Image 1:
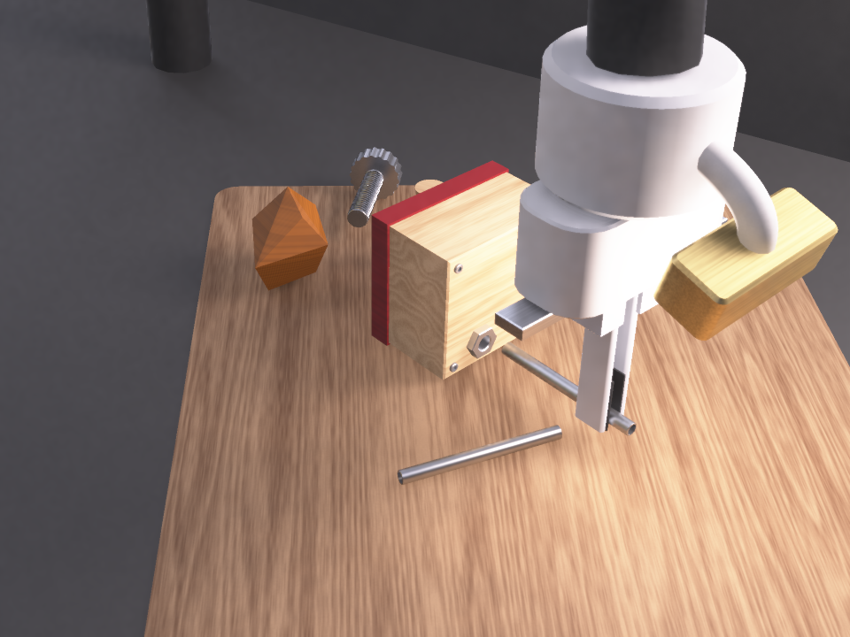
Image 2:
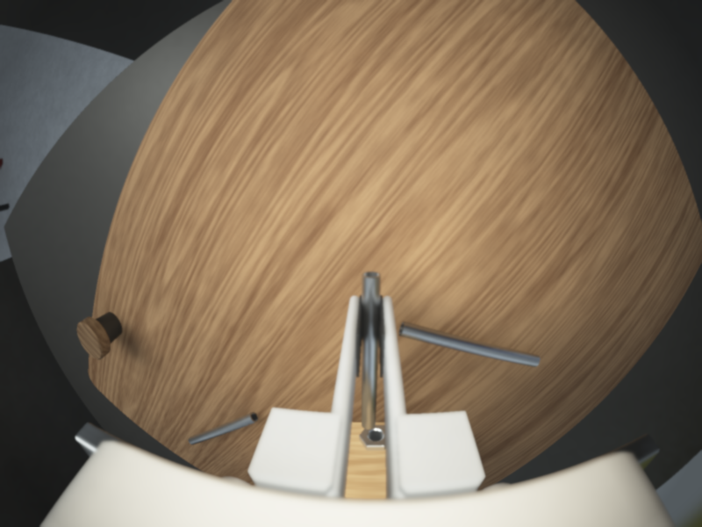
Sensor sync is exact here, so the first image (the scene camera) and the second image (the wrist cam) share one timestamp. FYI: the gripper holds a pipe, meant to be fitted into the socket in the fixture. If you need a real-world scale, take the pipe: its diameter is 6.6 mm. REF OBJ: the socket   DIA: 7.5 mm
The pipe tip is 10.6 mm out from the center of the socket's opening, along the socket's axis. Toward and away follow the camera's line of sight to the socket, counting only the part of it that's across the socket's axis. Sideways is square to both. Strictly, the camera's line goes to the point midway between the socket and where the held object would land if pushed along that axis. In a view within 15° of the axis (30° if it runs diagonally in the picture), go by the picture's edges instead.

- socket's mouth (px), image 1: (484, 343)
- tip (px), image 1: (506, 348)
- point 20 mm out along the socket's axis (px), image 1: (515, 363)
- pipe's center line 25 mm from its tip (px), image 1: (545, 373)
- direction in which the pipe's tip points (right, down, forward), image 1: [-0.66, -0.44, 0.60]
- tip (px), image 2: (368, 424)
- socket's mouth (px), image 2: (375, 435)
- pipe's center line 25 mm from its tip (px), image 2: (369, 387)
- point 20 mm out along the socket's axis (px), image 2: (376, 409)
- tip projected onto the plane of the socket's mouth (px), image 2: (368, 437)
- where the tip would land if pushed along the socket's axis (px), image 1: (490, 337)

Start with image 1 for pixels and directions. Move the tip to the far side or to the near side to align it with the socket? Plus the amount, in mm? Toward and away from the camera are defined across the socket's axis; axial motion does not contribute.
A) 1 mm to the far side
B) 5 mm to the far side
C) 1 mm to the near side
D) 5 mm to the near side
C

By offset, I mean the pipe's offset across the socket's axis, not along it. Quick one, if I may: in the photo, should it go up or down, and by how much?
Down, 4 mm

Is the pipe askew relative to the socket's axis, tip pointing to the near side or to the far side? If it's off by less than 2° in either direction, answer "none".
none

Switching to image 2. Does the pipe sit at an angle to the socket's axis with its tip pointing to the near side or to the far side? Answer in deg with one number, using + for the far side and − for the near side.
+1
